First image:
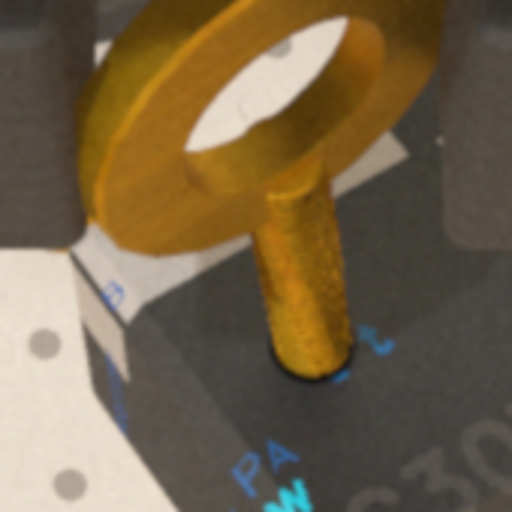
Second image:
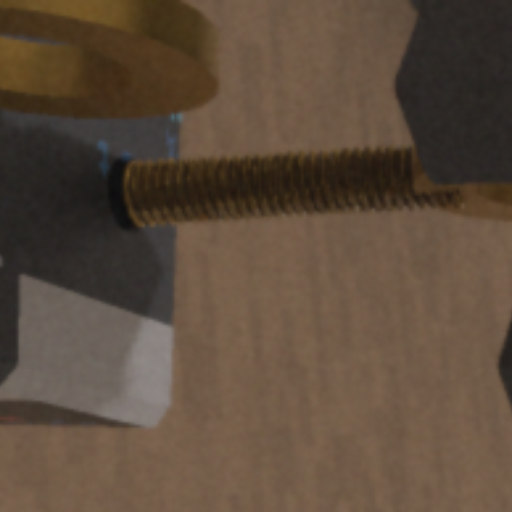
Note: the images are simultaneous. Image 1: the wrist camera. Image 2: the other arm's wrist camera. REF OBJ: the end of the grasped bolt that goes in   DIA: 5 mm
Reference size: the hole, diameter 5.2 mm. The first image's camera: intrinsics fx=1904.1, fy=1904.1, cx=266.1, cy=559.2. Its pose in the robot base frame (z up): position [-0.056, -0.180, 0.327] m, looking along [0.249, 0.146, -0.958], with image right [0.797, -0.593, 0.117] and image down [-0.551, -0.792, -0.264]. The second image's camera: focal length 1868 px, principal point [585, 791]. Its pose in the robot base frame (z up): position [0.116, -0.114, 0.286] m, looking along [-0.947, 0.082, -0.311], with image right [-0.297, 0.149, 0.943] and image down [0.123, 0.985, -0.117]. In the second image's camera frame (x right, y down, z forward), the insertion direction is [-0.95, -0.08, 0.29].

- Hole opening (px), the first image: [312, 345]
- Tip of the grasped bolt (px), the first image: [313, 341]
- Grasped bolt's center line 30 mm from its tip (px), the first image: [272, 114]
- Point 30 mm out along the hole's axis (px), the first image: [326, 38]
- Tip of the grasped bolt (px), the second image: [134, 194]
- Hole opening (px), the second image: [127, 194]
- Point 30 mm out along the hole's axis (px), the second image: [493, 187]
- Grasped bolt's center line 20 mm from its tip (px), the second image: [387, 178]
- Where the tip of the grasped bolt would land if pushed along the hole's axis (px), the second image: [127, 194]
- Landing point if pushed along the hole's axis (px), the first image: [313, 345]
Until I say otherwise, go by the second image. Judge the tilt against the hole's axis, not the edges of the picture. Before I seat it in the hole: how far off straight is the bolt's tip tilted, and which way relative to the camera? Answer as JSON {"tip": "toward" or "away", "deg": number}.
{"tip": "toward", "deg": 10.3}
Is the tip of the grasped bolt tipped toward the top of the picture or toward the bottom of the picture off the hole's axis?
Down
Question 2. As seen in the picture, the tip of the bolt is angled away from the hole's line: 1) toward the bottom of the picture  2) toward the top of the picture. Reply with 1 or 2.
1
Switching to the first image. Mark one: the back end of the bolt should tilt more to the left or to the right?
right
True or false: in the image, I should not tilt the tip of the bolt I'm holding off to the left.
False
